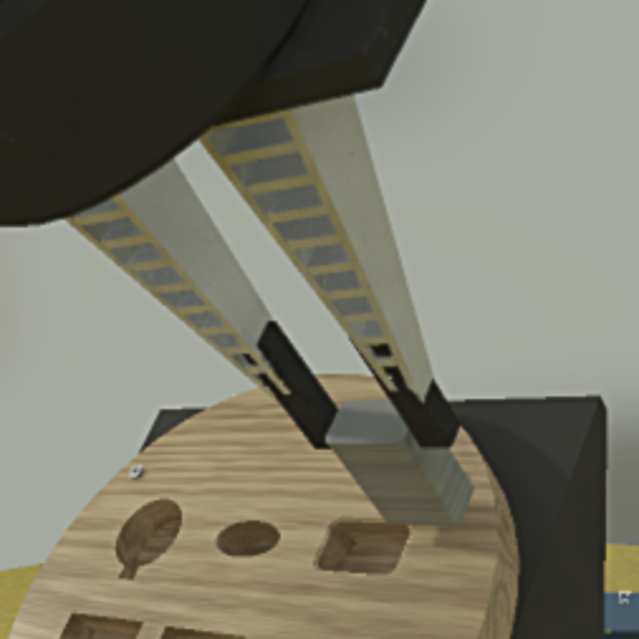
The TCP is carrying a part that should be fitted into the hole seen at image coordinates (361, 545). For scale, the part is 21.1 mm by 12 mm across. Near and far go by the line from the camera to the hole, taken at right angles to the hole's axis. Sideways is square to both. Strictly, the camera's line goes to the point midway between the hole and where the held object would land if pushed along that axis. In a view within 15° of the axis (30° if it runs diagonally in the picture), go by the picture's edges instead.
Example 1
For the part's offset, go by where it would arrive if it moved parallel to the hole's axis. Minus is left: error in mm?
19 mm
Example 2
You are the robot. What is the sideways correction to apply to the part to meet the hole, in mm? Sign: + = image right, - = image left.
-19 mm
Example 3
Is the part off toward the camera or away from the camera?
toward the camera
